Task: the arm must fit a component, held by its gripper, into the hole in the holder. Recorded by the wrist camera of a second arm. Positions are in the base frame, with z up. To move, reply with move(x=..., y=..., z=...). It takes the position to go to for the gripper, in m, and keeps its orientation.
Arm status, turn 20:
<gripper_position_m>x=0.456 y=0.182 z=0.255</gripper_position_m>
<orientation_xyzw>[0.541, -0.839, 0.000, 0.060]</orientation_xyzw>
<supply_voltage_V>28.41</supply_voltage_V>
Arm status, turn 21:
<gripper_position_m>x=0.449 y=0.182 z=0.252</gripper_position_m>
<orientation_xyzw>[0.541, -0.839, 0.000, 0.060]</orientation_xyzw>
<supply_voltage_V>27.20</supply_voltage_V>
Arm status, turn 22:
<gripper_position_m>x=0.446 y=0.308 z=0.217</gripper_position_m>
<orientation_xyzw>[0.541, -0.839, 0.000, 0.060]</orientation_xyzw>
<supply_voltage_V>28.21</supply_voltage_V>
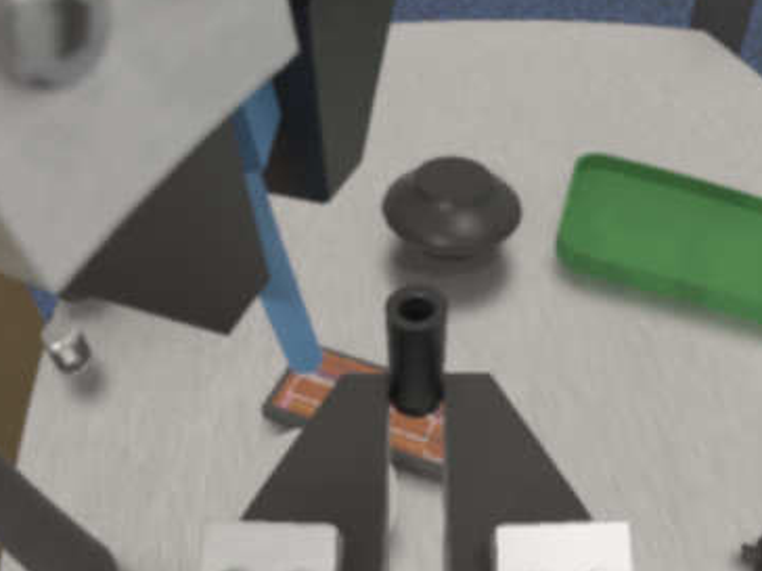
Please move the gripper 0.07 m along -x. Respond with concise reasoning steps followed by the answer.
Now at x=0.446 y=0.308 z=0.217
Move by x=-0.070 y=0.000 z=0.000
x: 0.446 - 0.070 = 0.376
y: 0.308 + 0.000 = 0.308
z: 0.217 + 0.000 = 0.217
So: move(x=0.376, y=0.308, z=0.217)
